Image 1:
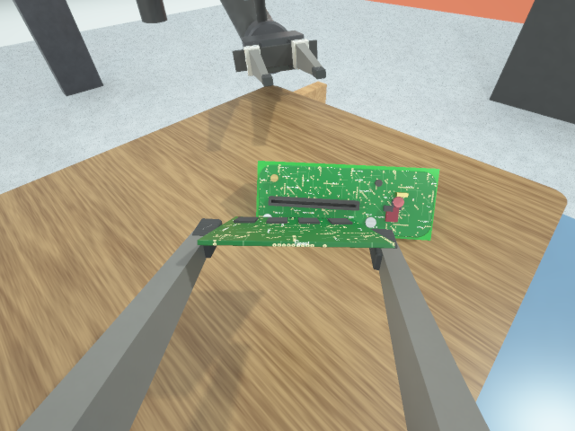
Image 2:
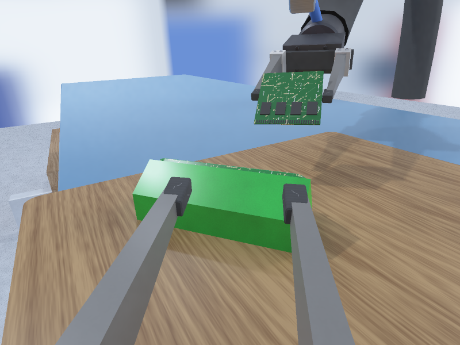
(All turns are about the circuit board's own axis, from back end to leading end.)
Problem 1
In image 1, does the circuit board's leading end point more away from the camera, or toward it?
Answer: away
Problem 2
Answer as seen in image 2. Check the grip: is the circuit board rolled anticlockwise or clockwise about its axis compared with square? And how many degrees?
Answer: clockwise, 2°
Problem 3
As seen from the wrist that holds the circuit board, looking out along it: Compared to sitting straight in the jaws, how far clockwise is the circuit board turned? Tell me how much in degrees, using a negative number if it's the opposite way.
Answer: -2
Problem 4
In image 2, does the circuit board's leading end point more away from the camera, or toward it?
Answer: toward
